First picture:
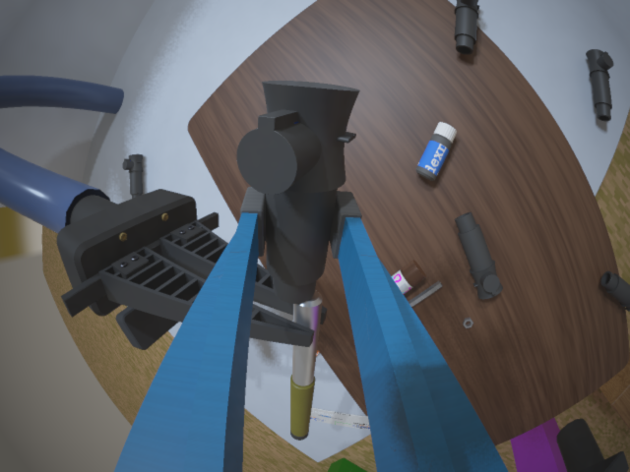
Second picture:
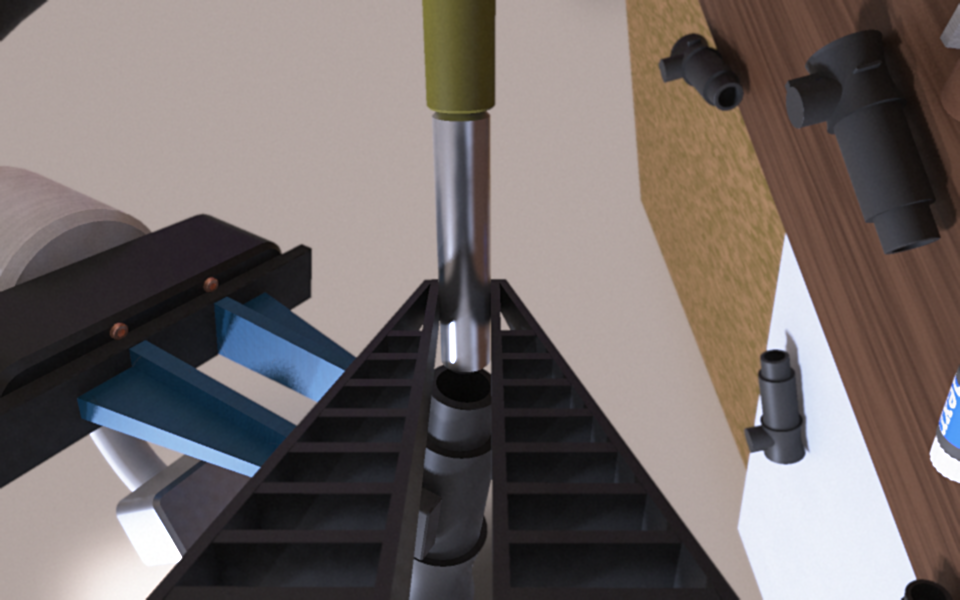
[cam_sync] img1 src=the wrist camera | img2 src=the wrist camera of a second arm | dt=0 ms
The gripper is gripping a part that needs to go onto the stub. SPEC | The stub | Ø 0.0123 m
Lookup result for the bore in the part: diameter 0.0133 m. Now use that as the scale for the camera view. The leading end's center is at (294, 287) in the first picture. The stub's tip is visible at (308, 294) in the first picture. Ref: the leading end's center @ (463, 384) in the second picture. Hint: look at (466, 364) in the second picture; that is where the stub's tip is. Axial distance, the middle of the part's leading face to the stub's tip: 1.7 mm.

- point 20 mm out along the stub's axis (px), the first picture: (311, 253)
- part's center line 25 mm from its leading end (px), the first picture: (297, 240)
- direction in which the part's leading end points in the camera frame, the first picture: [-0.10, 0.80, 0.59]
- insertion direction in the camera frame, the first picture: [-0.06, 0.90, 0.44]
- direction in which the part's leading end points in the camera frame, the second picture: [0.14, -0.84, -0.53]
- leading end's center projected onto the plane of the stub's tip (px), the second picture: (463, 378)
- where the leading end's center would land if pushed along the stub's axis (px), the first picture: (294, 291)
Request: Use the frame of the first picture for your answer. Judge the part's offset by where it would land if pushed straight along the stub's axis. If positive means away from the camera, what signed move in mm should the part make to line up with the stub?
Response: -2 mm
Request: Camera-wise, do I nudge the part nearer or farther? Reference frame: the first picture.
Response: nearer
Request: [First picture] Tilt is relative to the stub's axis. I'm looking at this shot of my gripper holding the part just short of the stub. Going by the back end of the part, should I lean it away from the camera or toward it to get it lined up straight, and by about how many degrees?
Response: Away from the camera, 10°
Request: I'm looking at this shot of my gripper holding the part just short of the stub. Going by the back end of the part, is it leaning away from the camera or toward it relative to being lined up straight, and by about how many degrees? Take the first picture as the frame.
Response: Toward the camera, 10°
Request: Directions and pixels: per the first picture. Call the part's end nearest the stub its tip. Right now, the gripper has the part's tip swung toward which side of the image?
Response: Left
